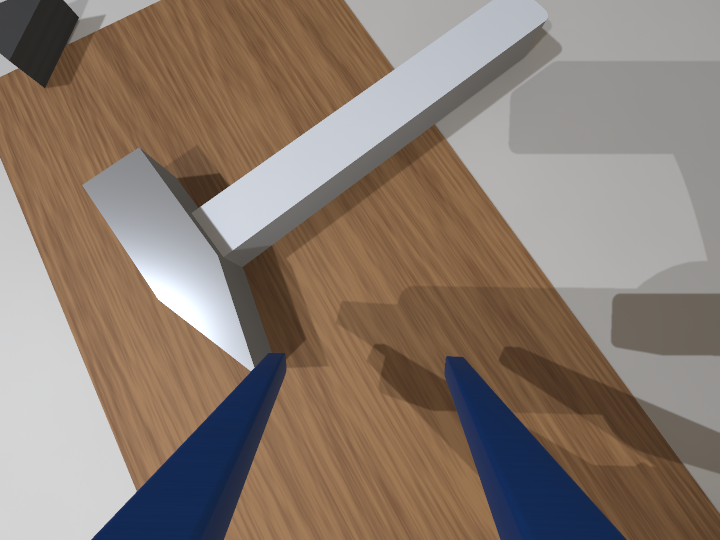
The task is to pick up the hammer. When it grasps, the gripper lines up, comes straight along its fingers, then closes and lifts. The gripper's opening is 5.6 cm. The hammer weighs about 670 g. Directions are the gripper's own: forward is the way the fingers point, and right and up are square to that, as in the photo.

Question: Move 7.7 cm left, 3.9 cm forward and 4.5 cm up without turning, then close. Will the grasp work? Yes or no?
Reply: No

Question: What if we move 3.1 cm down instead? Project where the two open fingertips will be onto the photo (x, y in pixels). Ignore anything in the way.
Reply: [291, 430] and [437, 434]

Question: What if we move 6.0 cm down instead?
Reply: [295, 486] and [431, 490]

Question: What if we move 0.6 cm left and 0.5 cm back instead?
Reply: [264, 370] and [430, 374]

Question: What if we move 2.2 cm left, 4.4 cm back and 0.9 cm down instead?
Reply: [148, 503] and [387, 511]
